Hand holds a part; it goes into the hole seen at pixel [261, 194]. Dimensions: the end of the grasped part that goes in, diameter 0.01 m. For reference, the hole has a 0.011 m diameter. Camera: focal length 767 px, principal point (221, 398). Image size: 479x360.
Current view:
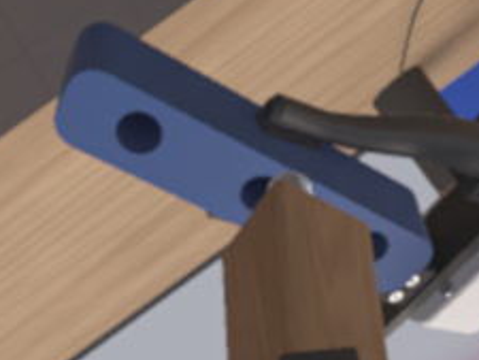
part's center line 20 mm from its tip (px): (294, 244)
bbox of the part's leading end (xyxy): [267, 171, 309, 207]
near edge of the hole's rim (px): (259, 175)
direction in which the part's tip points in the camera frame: [0.00, -0.76, 0.65]
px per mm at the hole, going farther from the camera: 3.4
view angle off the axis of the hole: 35.1°
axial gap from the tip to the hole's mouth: 14 mm
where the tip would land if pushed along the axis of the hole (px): (284, 155)

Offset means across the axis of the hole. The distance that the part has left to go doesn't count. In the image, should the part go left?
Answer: Yes

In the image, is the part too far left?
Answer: No

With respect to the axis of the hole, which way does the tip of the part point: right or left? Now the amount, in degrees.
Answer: 0.9° right

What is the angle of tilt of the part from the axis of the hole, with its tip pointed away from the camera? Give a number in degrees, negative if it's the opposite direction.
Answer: 0.8

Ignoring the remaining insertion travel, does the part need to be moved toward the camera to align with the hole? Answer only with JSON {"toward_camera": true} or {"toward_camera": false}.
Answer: {"toward_camera": false}

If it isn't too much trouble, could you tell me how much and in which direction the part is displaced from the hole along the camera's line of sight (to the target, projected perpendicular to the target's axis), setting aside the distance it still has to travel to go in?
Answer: 10 mm toward the camera
